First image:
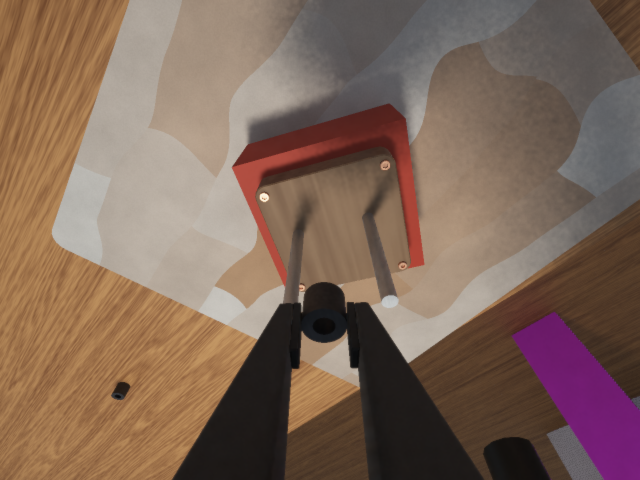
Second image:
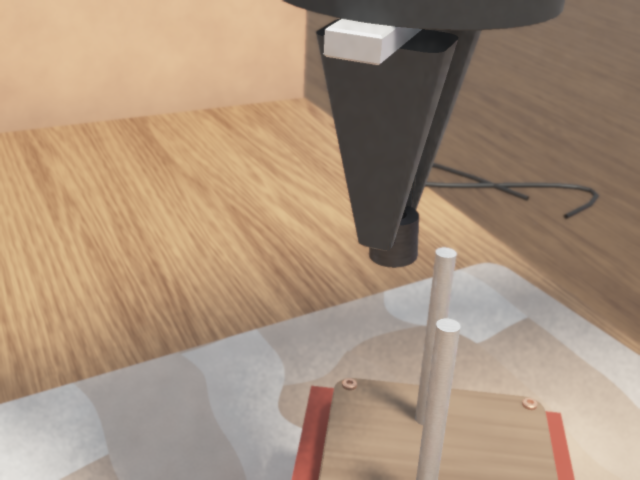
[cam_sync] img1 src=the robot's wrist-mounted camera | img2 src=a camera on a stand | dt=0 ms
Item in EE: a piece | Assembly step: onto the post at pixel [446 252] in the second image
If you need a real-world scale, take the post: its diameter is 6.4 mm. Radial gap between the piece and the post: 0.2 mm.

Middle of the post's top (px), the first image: (390, 301)
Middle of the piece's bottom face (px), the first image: (324, 298)
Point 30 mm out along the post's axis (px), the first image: (408, 373)
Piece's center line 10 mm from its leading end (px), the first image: (324, 319)
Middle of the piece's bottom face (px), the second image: (393, 256)
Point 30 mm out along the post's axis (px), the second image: (457, 162)
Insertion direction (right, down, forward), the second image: [-0.04, 0.88, 0.47]
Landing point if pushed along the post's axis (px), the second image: (390, 282)
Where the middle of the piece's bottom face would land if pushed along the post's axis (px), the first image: (324, 281)
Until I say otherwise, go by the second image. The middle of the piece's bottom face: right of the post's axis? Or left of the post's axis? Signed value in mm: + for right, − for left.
-15
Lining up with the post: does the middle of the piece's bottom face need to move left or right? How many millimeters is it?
Right, 15 mm
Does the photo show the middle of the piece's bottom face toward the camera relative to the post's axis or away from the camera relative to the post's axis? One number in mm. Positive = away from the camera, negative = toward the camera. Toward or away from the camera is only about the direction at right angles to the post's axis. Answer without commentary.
-22
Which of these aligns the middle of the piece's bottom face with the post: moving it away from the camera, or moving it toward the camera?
Away
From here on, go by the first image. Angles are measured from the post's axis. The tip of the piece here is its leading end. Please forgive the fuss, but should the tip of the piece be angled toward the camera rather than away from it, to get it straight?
Yes
